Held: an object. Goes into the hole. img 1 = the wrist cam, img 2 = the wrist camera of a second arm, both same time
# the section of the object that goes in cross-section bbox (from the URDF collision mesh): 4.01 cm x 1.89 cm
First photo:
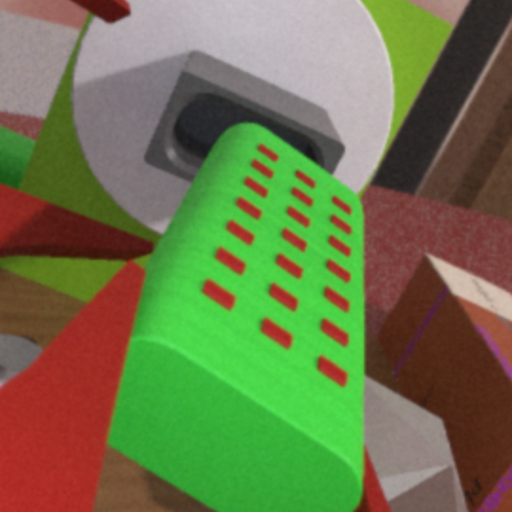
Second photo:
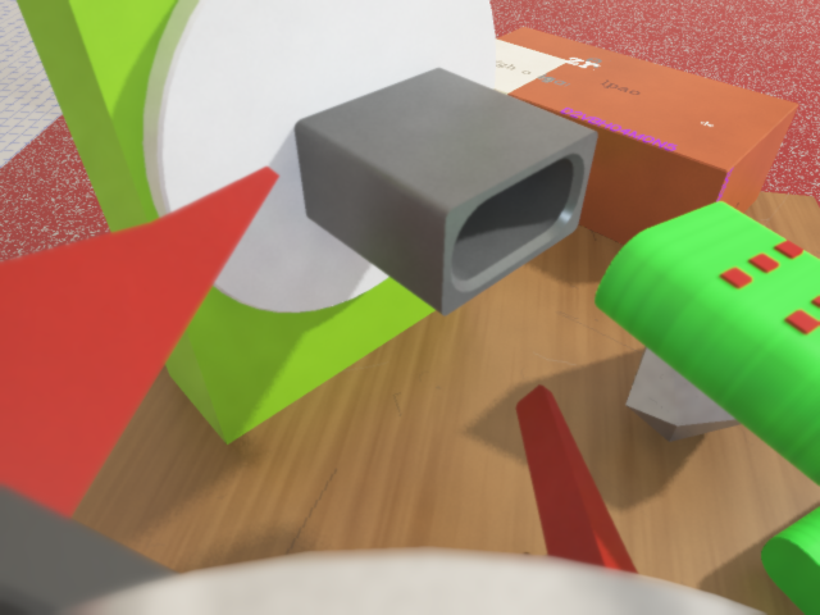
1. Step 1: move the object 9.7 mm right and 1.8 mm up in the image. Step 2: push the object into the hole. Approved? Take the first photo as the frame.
No. That move goes the wrong way. Tilt the object's tail end 7.4 deg right and 2.3 deg up in the image, pivoting on its tip. Roll it 9.3 deg counterclockwise, as seen from its tail end. Shift the object 9.7 mm left and 1.8 mm up in the image. Then slide it straight in.
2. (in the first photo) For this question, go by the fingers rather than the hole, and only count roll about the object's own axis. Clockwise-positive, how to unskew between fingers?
+7.5°
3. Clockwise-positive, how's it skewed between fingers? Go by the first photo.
-7.5°
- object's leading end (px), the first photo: [285, 188]
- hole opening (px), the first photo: [244, 152]
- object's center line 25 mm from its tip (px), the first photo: [276, 224]
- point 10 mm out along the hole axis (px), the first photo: [244, 161]
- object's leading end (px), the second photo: [661, 252]
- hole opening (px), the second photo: [521, 222]
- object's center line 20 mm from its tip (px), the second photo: [748, 313]
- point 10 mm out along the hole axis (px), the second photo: [558, 241]
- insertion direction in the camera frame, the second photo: [-0.67, -0.50, 0.54]
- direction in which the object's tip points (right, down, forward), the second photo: [-0.60, -0.61, 0.52]
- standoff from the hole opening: 28.3 mm
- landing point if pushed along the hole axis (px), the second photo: [550, 196]
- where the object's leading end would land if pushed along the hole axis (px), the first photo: [280, 159]
